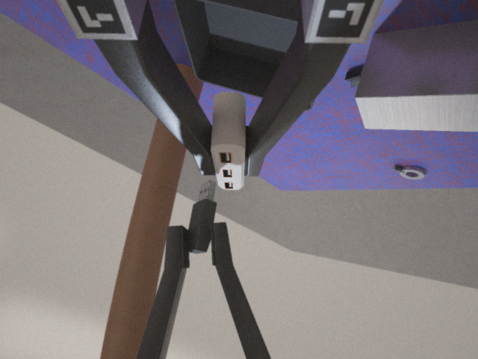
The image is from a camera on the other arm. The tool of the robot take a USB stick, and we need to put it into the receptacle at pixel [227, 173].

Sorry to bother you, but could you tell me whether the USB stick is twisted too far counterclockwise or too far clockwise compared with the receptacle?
Clockwise
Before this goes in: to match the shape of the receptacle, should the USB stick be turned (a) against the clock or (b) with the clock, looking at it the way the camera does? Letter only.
a
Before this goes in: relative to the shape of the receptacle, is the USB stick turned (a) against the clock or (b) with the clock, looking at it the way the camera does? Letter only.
b
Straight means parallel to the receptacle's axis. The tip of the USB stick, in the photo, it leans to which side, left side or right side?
right
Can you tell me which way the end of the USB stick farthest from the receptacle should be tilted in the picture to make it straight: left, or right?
Right
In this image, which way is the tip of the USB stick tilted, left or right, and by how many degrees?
Right, 7 degrees
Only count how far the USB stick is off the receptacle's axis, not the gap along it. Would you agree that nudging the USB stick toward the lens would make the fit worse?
No
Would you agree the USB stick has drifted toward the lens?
No
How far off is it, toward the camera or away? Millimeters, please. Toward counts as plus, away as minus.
-10 mm
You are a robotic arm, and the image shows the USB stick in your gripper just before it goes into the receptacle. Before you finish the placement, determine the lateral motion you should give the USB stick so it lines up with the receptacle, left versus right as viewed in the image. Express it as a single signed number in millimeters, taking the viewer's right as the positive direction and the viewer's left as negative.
+10 mm
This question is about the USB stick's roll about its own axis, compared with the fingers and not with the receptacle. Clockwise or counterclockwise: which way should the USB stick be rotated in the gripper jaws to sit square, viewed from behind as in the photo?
Counterclockwise
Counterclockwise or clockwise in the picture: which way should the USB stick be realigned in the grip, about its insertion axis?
counterclockwise
